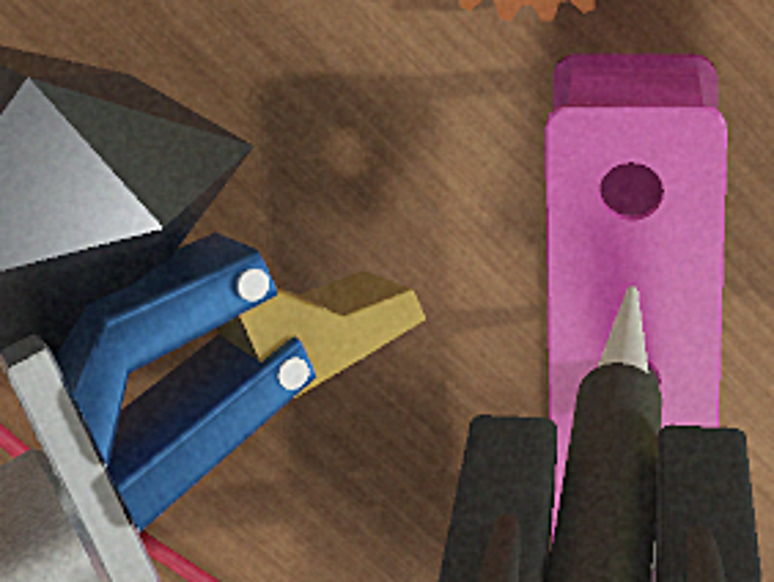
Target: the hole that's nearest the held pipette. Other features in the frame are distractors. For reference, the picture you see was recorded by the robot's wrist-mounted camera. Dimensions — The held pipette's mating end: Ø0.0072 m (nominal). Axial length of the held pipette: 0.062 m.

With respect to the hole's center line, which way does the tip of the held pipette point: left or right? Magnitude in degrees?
3.6° right
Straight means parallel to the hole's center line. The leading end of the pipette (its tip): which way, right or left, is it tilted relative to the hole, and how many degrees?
Right, 3.6°
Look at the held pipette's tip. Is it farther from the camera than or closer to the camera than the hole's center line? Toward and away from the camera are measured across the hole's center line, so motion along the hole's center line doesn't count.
Closer
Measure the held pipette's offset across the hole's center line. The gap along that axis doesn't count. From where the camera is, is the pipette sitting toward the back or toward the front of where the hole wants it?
front
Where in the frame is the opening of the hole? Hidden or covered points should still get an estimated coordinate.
(631, 191)
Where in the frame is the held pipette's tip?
(631, 291)
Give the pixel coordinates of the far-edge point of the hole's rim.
(631, 220)
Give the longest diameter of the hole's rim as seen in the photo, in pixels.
64
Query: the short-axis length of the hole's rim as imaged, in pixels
58
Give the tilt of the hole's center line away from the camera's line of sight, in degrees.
27.0
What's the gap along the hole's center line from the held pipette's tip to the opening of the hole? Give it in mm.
35.3 mm
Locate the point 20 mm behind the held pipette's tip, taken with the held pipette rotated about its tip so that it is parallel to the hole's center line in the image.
(632, 382)
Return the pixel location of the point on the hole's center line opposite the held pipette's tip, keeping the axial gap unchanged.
(631, 314)
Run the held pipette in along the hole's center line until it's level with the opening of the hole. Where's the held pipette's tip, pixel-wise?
(631, 172)
